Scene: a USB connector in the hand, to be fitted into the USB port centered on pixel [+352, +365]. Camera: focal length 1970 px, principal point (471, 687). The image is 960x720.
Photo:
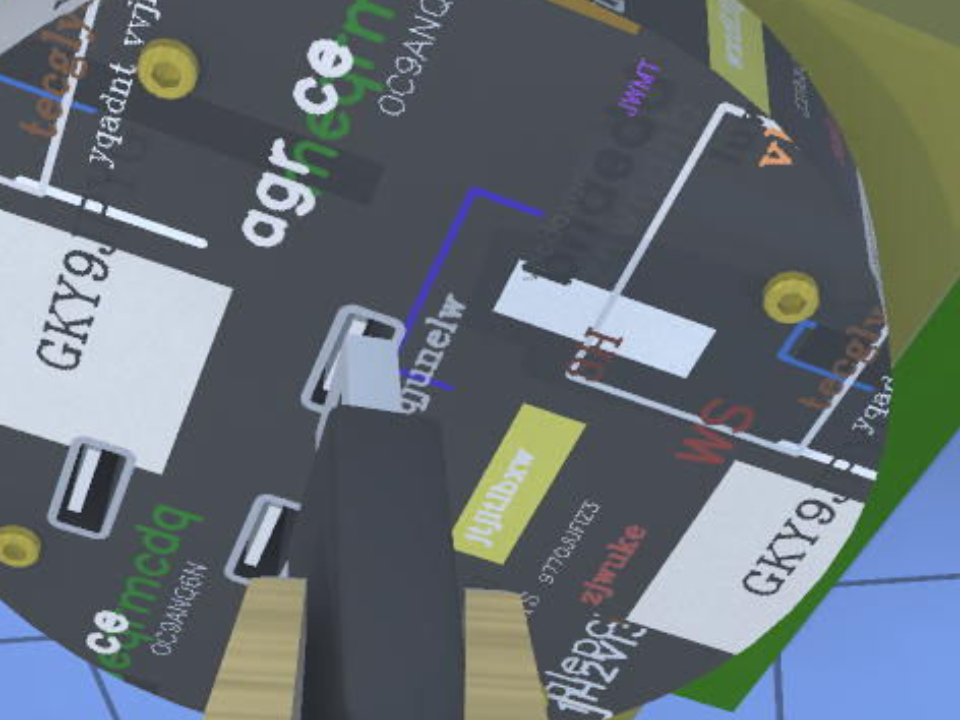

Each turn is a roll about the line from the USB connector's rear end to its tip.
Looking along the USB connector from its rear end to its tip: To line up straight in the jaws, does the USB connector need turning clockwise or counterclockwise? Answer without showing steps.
counterclockwise
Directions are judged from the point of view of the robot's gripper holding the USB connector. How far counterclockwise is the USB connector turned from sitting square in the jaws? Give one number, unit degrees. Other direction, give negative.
-12
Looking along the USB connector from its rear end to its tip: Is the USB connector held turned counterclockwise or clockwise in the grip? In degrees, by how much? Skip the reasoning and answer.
clockwise, 12°
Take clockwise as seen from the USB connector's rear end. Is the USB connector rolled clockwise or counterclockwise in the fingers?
clockwise
